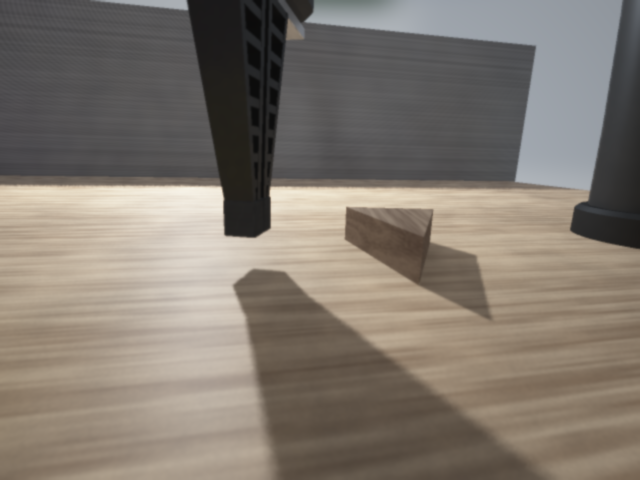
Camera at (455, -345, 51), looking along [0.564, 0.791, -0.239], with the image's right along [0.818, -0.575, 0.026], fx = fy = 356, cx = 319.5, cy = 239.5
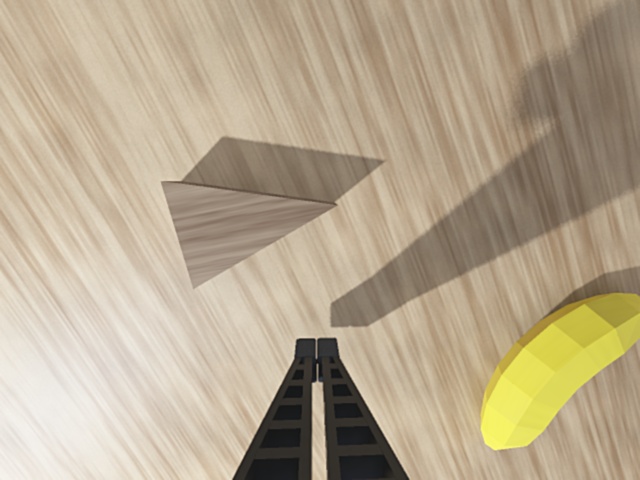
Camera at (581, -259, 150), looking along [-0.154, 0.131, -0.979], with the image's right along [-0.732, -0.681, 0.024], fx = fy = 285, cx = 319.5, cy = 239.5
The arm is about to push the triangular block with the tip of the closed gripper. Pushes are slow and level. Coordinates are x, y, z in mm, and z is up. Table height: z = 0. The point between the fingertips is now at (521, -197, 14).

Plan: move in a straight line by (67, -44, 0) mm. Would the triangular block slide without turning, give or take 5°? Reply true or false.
false
